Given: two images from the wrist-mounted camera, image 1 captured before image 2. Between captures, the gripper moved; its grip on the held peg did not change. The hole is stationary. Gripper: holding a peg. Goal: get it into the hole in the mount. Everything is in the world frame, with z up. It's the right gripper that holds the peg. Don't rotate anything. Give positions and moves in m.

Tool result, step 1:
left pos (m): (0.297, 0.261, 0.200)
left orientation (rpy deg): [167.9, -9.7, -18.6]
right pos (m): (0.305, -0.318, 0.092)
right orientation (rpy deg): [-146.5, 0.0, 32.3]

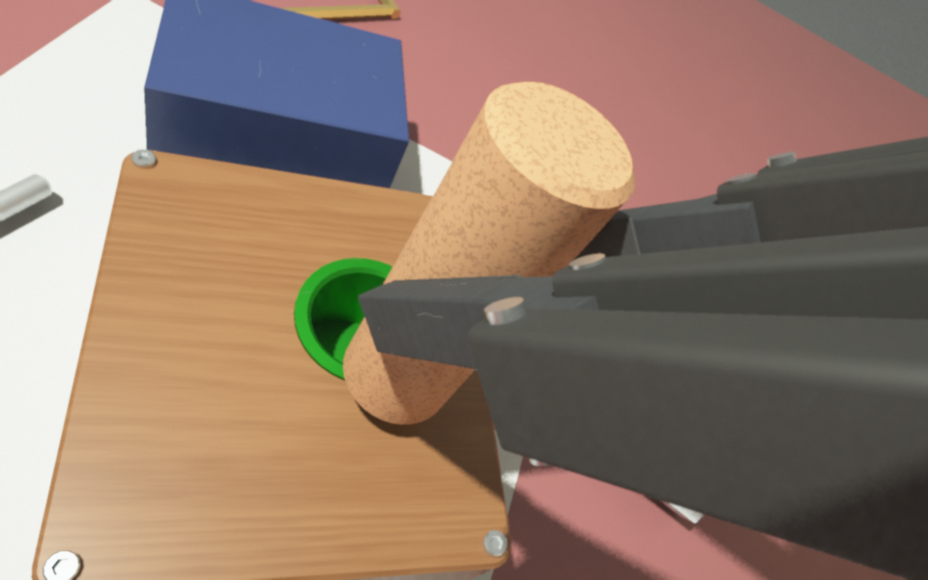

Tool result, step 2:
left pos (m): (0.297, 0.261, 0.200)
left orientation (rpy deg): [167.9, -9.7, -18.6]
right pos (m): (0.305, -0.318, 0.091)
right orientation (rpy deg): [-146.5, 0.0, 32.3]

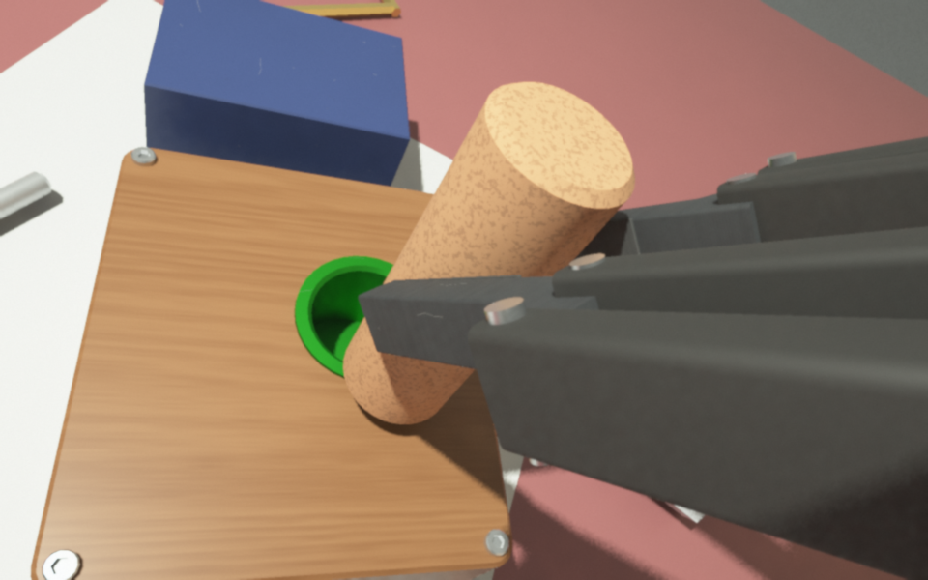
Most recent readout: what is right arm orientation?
[-146.5, 0.0, 32.3]
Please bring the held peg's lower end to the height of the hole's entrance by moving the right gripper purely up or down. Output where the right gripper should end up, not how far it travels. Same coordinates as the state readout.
(0.305, -0.318, 0.087)
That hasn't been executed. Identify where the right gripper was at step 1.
(0.305, -0.318, 0.092)
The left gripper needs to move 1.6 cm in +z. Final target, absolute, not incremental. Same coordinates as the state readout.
(0.297, 0.261, 0.216)
